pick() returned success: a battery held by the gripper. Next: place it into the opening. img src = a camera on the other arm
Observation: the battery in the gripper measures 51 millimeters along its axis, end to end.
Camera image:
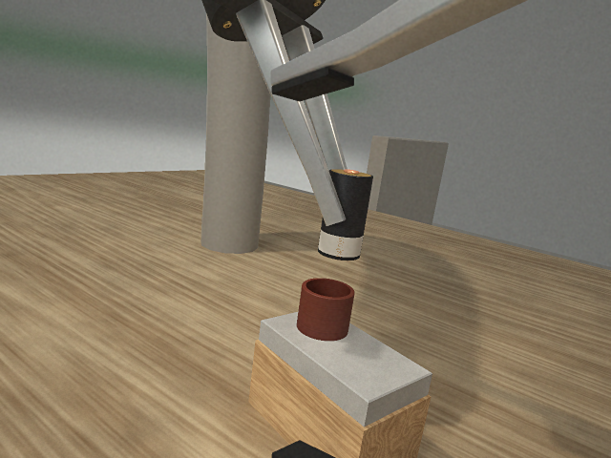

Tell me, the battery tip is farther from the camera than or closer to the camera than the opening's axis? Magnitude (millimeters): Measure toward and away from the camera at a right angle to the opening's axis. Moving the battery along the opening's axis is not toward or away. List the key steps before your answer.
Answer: Bottom at [338, 253], opening at [328, 287]
Gap along the axis ≈ 20.8 mm
Pushed straight in, it lands at [333, 285]
Its miss has a component of 3.1 px farther from the camera
Scale that way ≈ 0.59 px/mm
Offset = 3.1 / 0.59 = 5.3 mm
So: 5.3 mm farther
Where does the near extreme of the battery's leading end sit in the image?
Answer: [337, 260]
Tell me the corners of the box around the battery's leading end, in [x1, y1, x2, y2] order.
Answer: [317, 247, 359, 261]
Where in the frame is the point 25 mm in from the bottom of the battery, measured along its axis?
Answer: [344, 214]
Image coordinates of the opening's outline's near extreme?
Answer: [326, 296]
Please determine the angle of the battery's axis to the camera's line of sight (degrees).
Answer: 73
